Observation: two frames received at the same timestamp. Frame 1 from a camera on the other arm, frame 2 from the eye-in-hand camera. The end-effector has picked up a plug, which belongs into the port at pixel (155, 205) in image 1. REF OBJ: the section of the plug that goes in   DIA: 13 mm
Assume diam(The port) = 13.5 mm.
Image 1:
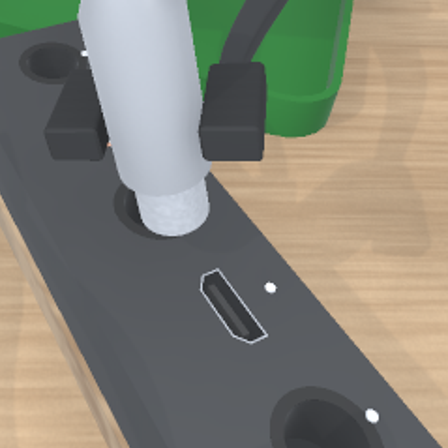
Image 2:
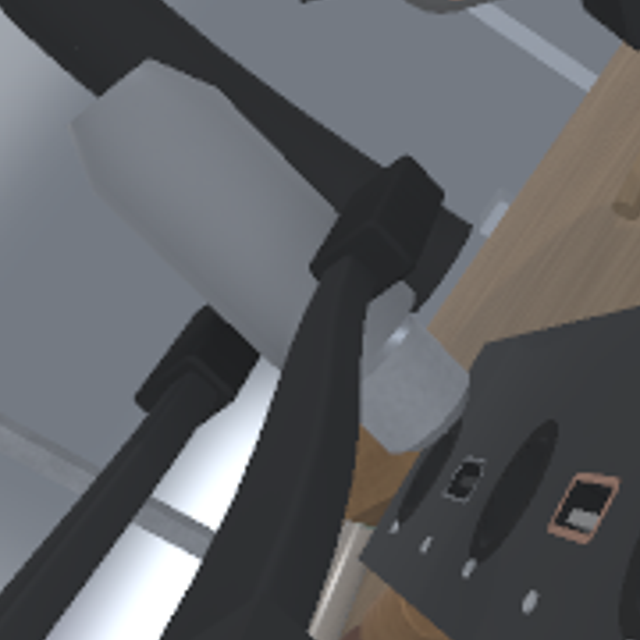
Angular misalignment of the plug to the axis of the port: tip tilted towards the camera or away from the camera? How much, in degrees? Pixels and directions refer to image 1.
towards, 1.2 degrees

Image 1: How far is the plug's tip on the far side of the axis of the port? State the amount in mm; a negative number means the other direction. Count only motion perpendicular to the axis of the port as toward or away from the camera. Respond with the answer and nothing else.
-10

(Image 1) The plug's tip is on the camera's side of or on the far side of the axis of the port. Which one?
camera's side
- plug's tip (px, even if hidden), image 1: (176, 216)
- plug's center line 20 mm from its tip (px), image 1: (159, 136)
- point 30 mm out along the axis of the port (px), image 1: (174, 98)
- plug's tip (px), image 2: (438, 421)
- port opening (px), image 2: (513, 490)
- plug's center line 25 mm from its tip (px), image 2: (294, 277)
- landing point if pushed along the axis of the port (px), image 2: (505, 461)
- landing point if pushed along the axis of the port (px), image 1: (169, 248)

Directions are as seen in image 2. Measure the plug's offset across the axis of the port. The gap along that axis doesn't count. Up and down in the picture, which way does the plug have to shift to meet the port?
Down

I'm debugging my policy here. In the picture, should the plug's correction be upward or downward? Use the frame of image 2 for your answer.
Downward

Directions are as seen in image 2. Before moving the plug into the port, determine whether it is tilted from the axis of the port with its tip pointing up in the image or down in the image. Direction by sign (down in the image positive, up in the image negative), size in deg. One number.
12.7

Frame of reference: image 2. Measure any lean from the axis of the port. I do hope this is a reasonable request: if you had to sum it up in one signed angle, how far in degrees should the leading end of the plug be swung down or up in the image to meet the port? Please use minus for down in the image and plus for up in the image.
+12.7°
